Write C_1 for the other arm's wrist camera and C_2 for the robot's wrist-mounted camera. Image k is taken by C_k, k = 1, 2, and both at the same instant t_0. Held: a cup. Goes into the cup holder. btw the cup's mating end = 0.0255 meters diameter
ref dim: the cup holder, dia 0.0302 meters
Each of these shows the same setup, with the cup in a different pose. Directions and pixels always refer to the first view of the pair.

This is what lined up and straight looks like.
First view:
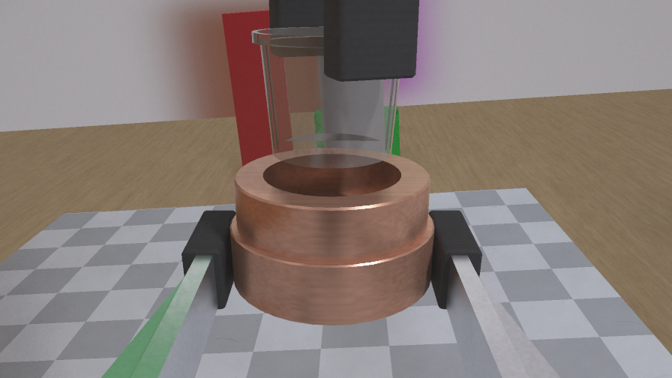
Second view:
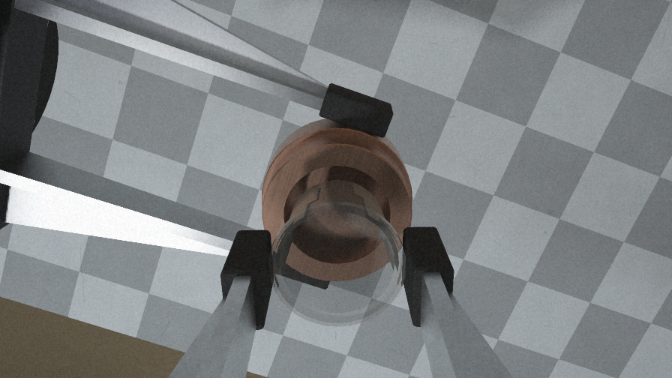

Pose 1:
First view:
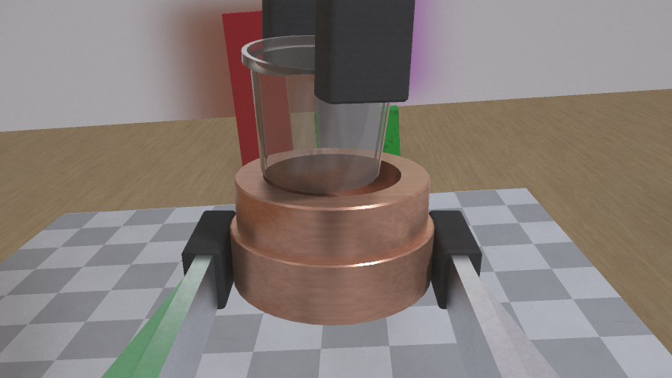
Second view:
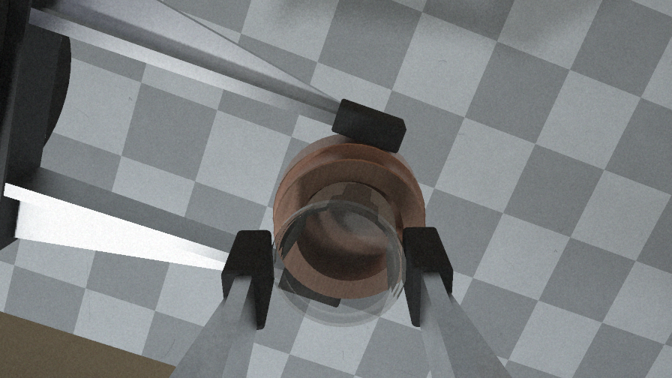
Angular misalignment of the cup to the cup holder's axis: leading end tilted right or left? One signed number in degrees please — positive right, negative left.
-2
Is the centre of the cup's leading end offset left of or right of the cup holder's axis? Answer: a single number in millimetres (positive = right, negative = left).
-2.5
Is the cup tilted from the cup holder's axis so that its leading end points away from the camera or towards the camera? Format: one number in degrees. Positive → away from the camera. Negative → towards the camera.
7
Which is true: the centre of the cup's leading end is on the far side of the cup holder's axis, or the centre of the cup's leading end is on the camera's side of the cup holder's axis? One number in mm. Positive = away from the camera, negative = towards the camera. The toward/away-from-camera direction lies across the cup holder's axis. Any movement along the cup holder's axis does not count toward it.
-1.0
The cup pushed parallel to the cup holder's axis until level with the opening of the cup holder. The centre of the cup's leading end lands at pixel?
[320, 174]
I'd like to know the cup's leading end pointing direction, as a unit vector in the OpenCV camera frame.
[-0.04, 0.90, 0.44]
